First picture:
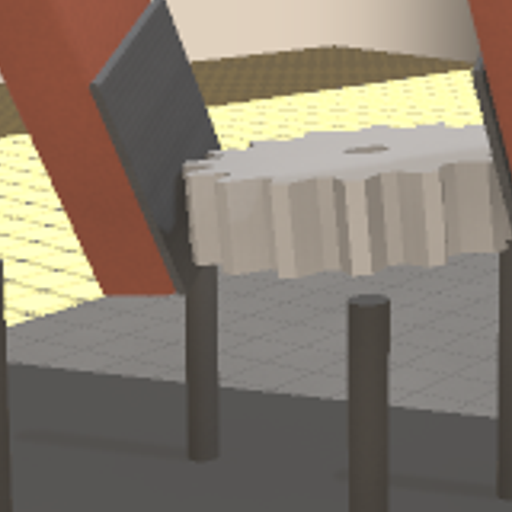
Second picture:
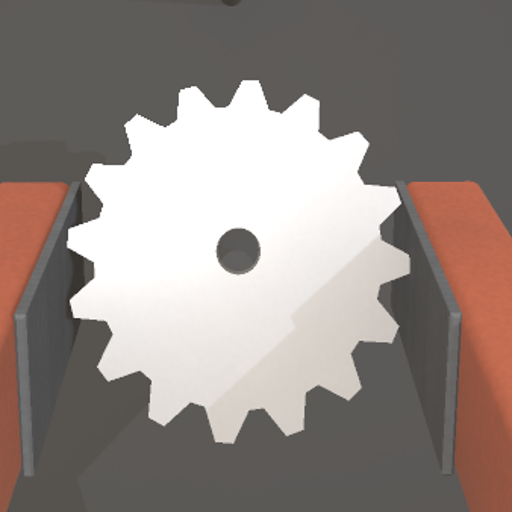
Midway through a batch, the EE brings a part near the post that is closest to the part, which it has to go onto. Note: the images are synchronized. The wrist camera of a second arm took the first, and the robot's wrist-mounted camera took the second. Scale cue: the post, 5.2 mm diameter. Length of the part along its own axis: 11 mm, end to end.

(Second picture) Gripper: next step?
Swing the part's rear end 5.1° right, pivoting on its leading end. Move the part 2.8 mm toward the bottom of the picture. Then guide it straight on.

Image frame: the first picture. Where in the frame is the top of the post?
(368, 299)

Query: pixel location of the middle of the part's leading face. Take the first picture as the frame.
(373, 235)

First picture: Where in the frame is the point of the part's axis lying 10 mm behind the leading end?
(367, 157)

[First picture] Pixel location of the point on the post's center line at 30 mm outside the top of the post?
(368, 63)

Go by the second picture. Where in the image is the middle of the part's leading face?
(238, 249)

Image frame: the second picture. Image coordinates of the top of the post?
(236, 268)

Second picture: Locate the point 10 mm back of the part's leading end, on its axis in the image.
(238, 250)

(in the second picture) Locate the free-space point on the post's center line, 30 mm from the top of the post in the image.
(258, 278)

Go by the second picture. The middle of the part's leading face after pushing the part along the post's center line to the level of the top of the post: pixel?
(233, 249)

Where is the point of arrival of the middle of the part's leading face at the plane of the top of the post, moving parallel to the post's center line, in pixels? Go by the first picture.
(373, 293)

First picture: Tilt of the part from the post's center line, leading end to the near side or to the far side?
near side

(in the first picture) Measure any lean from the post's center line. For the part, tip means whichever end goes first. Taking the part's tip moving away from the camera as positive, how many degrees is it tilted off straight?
-1.9°
